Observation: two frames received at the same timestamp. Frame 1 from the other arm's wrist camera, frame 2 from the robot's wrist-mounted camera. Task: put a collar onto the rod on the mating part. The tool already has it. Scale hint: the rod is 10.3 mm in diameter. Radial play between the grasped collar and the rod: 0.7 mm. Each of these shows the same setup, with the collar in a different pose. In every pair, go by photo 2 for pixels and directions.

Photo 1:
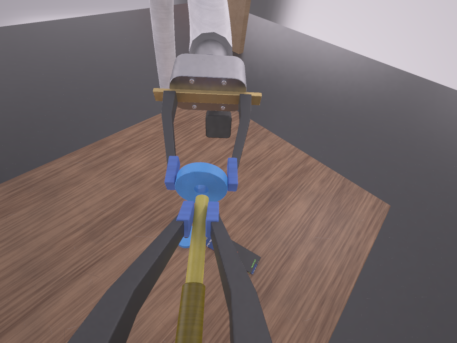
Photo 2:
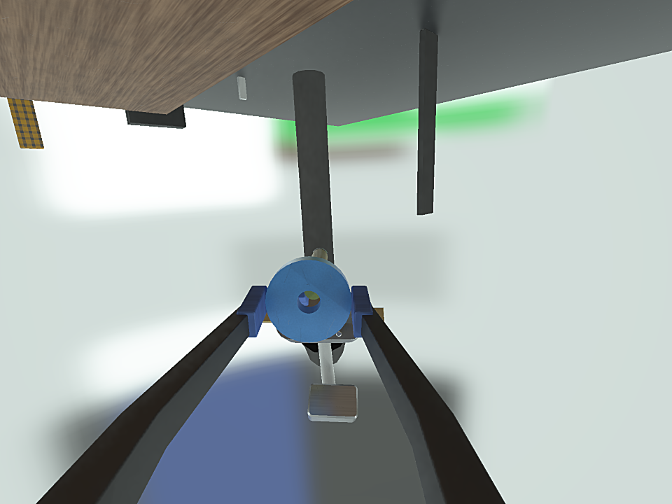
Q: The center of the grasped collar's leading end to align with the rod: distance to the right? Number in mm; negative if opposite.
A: 1.4
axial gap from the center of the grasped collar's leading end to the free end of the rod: 9.0 mm

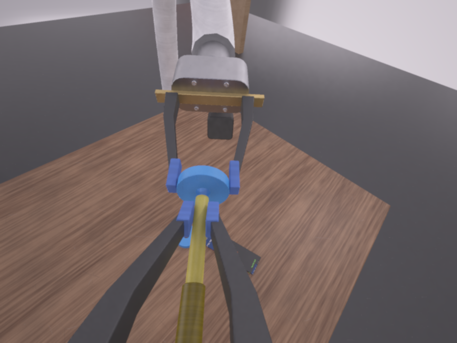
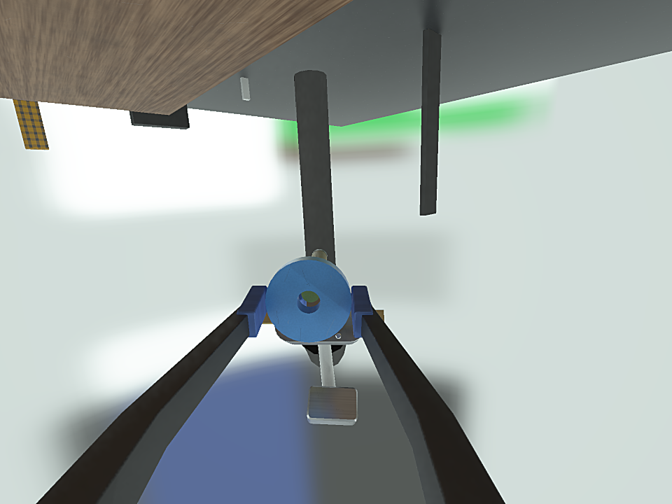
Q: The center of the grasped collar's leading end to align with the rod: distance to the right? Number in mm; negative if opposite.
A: 0.0
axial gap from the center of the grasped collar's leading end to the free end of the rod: 6.3 mm

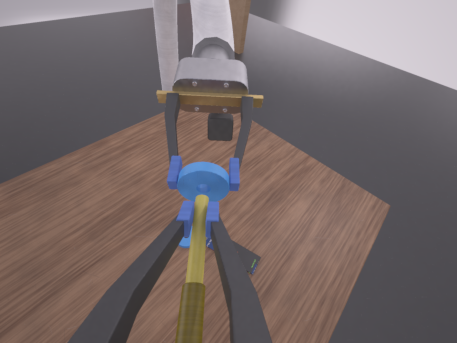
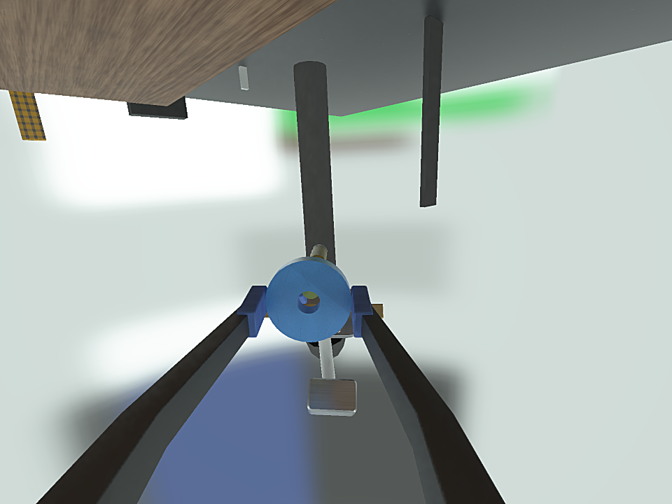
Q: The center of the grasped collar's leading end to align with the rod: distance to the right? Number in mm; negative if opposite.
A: -0.2
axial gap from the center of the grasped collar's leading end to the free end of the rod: 9.9 mm

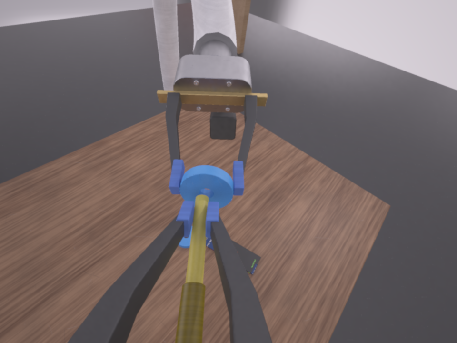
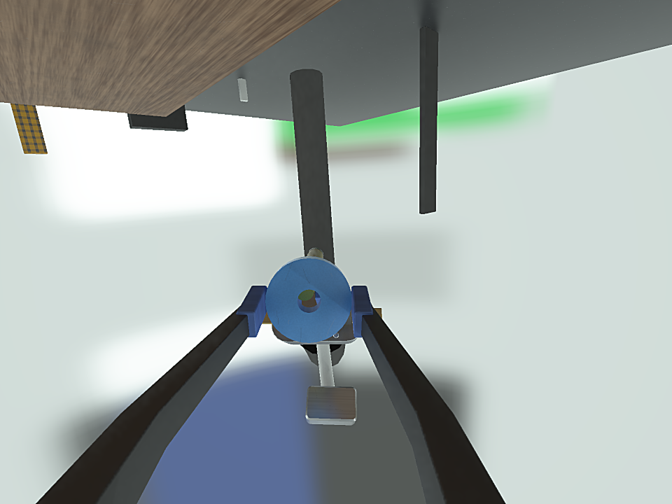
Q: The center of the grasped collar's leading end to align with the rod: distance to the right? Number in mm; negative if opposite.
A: -3.3
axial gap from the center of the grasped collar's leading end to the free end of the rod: 3.9 mm
